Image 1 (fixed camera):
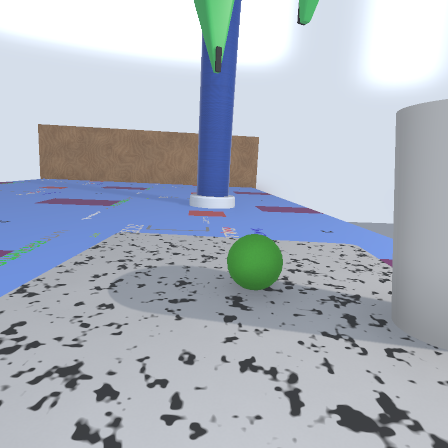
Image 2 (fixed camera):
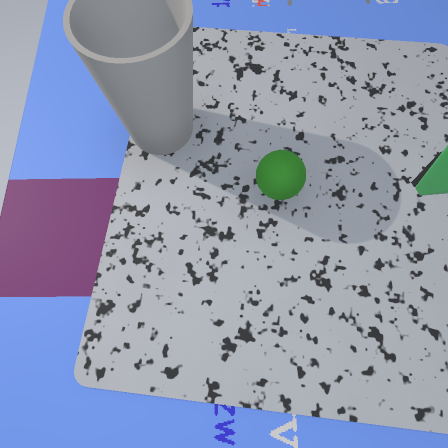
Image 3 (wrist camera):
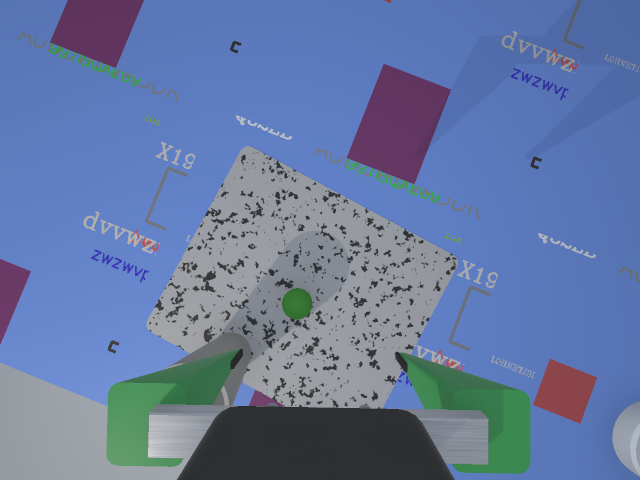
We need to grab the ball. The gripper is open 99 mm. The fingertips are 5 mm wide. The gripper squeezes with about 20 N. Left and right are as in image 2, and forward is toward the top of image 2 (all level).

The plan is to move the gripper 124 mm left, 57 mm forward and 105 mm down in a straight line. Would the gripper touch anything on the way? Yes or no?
Yes
